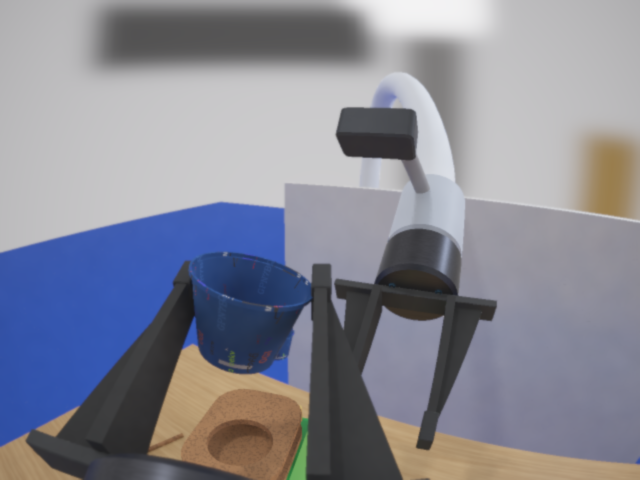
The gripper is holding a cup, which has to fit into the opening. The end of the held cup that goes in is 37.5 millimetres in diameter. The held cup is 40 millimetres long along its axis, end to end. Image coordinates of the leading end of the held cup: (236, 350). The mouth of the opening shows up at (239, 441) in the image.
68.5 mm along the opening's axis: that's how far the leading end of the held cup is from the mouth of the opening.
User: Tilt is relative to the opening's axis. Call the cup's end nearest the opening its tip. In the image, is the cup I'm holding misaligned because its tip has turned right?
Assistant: No

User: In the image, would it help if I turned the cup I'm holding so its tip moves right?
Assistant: Yes

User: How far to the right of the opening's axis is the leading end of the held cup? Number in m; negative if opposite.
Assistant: 0.0049

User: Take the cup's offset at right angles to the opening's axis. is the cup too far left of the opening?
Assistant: no

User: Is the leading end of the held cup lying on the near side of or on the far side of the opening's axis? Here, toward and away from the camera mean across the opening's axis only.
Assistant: near side

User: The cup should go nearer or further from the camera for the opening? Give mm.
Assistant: Further, 5.3 mm.

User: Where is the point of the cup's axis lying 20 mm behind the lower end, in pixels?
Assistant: (243, 315)

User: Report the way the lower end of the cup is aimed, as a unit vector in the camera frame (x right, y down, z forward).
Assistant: [-0.27, 0.93, 0.23]

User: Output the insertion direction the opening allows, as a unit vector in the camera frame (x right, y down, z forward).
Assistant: [-0.01, 0.97, 0.25]

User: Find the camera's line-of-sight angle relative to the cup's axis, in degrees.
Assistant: 56

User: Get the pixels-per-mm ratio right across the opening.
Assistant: 1.7

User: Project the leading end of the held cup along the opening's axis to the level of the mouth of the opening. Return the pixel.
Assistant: (248, 446)
